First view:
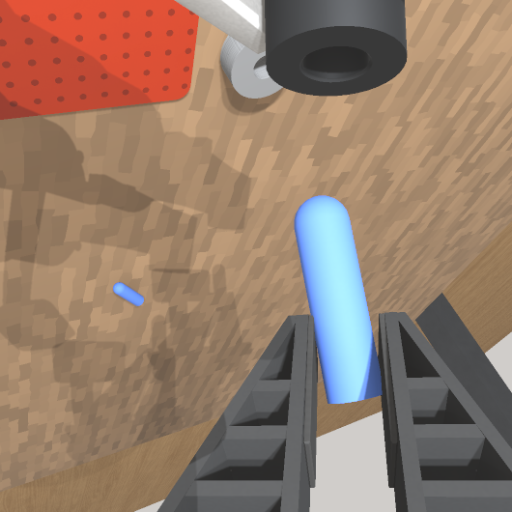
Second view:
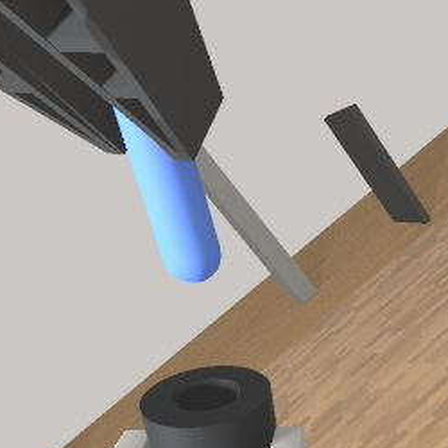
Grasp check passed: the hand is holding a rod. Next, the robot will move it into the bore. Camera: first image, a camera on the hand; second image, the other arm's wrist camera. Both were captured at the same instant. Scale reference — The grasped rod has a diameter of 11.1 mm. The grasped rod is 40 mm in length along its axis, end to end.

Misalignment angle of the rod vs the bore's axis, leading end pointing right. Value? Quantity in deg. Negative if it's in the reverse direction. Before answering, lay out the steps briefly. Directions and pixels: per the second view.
Leading end at (200, 280)
20 mm back along its center line: (168, 176)
If it were straight, that would be at (180, 176)
The difference has a component of 11.5 px left
At about 5.67 px/mm, that's 11.5 / 5.67 = 2.0 mm
Its rear end leans asin(2.0 / 20) = 6° that way, so its leading end points right
So: 6
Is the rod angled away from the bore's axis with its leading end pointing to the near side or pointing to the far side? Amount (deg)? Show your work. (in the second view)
Leading end at (200, 280)
20 mm back along its center line: (168, 176)
If it were straight, that would be at (180, 176)
The difference has a component of 2.7 px to the far side
At about 1.07 px/mm, that's 2.7 / 1.07 = 2.5 mm
Its rear end leans asin(2.5 / 20) = 7° that way, so its leading end points to the near side
So: near side, 7°
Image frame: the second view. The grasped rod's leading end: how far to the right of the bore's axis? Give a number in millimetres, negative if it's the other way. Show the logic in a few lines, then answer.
Leading end at (200, 280), bore at (206, 394)
Gap along the axis ≈ 26.9 mm
Pushed straight in, it lands at (222, 398)
Its miss has a component of 15.1 px right
Scale that way ≈ 4.72 px/mm
Offset = 15.1 / 4.72 = 3.2 mm
So: 3.2
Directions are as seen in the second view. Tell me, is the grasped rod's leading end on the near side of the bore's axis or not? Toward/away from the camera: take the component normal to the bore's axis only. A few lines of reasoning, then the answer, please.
The second view: leading end at (200, 280), bore at (206, 394)
The first view: leading end at (316, 197), bore at (335, 65)
Let g be the gap along the axis, d the offset away from the second view's camera, and s the offset to the right in the second view
s ≈ 3.2 mm
In the second view it looks 22.3 mm out along the axis: 0.89 g + 0.46 d - 0.01 s = 22.3
In the first view it looks -4.6 mm across the axis (right is positive): 0.75 d - 0.67 s = -4.6
Solving: g = 26.8 mm, d = -3.3 mm
So: yes
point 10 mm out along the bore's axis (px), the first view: (337, 113)
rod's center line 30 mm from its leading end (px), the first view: (346, 347)
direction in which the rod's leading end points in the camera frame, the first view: [-0.18, -0.98, 0.10]
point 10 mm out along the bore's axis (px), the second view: (198, 353)
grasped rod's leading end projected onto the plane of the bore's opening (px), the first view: (313, 67)
